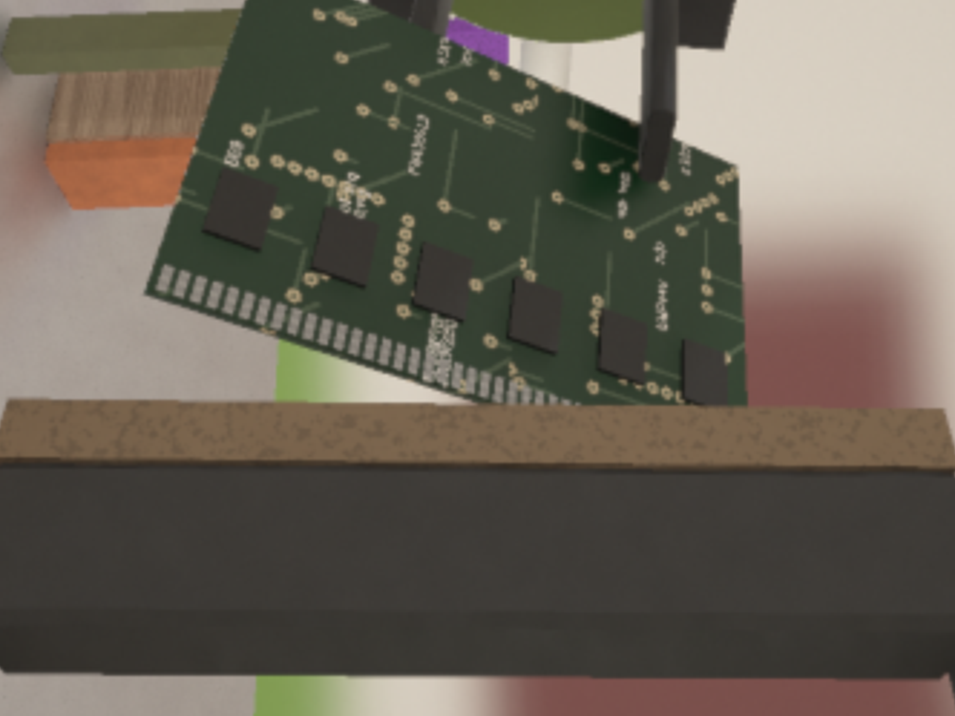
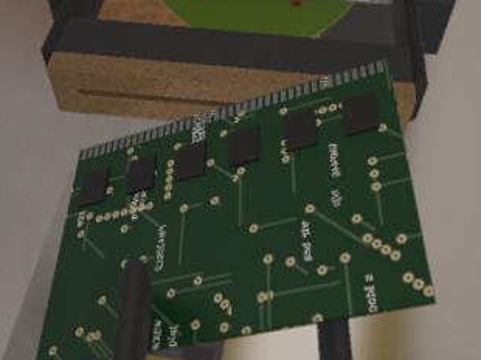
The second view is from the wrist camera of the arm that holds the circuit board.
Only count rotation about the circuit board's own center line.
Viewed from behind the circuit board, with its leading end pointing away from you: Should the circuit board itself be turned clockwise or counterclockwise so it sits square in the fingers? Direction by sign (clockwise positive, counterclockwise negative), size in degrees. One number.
+25.6
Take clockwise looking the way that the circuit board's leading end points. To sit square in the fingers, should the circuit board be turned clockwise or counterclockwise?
Clockwise
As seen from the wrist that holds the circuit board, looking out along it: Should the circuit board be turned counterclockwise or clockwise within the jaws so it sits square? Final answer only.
Clockwise
